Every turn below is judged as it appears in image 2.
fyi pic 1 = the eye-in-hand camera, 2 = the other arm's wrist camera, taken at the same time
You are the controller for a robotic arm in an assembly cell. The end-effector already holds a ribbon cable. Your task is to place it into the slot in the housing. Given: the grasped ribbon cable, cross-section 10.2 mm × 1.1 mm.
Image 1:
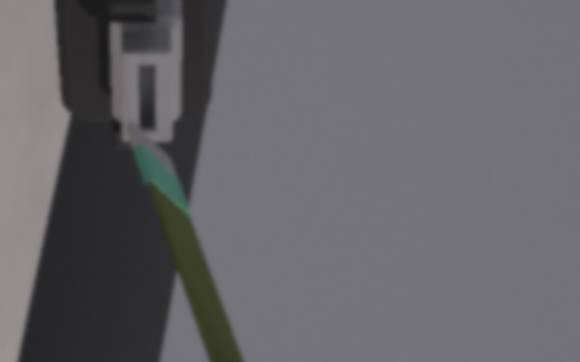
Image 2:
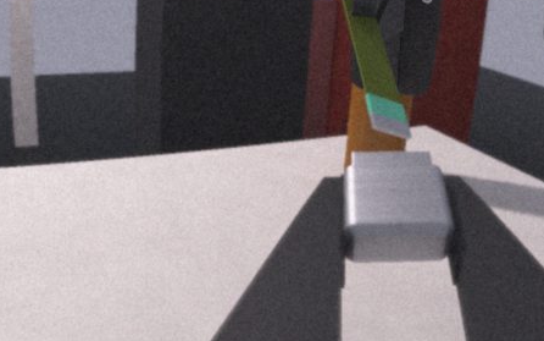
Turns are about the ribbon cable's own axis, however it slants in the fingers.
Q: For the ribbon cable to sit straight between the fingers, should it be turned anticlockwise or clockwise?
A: anticlockwise

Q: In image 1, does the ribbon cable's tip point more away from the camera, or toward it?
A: away
